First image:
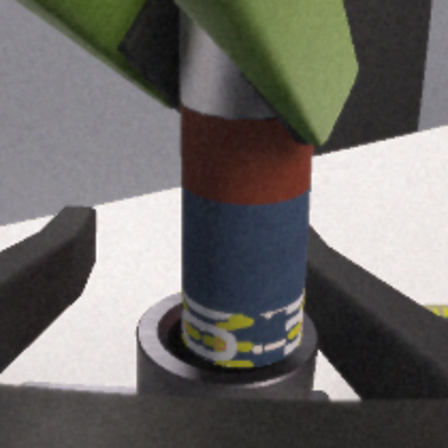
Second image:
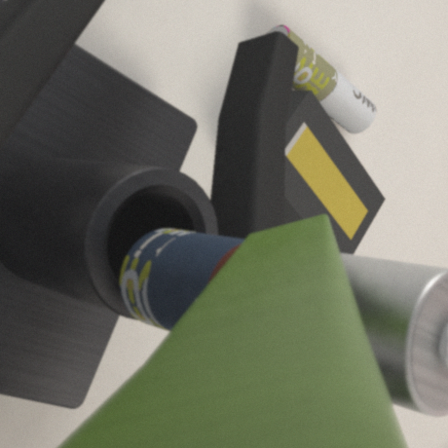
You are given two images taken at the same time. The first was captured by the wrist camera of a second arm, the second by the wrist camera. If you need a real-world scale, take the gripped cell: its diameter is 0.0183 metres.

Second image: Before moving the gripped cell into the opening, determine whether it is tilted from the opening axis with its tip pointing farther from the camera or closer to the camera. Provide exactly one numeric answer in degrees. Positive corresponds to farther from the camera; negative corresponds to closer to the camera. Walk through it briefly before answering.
Tip at (162, 276)
50 mm back along its center line: (361, 322)
If it were straight, that would be at (364, 332)
The difference has a component of 5.3 px closer to the camera
At about 4.41 px/mm, that's 5.3 / 4.41 = 1.2 mm
Its rear end leans asin(1.2 / 50) = 1° that way, so its tip points farther from the camera
Answer: 1
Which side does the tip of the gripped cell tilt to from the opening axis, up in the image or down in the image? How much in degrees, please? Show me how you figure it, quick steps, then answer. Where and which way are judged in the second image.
Tip at (162, 276)
50 mm back along its center line: (361, 322)
If it were straight, that would be at (364, 332)
The difference has a component of 9.7 px up in the image
At about 7.29 px/mm, that's 9.7 / 7.29 = 1.3 mm
Its rear end leans asin(1.3 / 50) = 1° that way, so its tip points down in the image
Answer: down, 1°
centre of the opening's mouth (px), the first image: (227, 330)
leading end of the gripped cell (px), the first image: (241, 335)
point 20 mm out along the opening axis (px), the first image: (233, 220)
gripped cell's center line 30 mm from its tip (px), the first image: (246, 151)
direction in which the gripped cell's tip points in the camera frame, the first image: [-0.01, 0.95, 0.31]
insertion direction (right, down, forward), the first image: [-0.04, 0.94, 0.33]
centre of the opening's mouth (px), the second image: (157, 244)
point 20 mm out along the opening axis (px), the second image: (222, 258)
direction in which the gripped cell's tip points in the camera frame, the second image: [-0.72, -0.03, 0.69]
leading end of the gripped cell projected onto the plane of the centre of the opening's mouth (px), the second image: (154, 274)
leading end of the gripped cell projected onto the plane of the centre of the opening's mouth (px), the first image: (240, 350)
